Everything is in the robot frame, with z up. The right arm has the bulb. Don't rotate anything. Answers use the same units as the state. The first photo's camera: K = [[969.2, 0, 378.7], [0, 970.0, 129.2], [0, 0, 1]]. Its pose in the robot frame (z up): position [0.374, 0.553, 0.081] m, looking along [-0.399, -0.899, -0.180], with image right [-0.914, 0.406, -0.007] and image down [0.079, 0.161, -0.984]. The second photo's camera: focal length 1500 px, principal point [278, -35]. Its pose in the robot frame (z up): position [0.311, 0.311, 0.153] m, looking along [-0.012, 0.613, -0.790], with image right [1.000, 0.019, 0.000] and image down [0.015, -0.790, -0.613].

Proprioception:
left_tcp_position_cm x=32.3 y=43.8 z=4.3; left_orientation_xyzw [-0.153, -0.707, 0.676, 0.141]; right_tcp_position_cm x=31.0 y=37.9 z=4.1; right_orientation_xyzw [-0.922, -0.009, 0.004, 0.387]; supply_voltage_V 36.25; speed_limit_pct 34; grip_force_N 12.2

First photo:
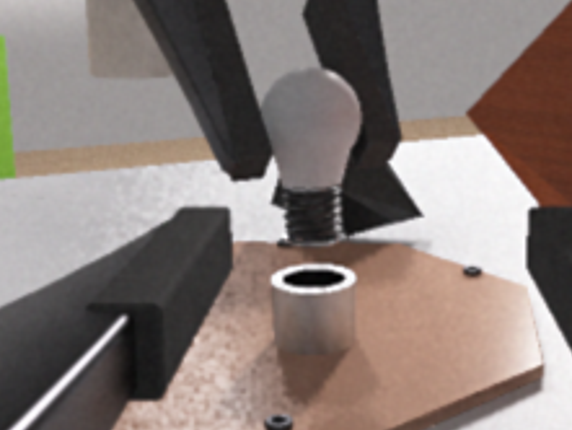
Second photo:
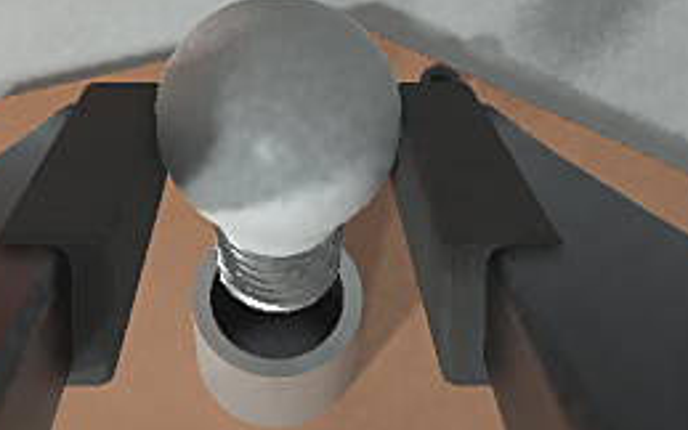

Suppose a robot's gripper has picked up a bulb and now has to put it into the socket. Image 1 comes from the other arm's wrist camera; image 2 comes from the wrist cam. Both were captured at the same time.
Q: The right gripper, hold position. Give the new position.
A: x=31.0 y=37.9 z=4.1
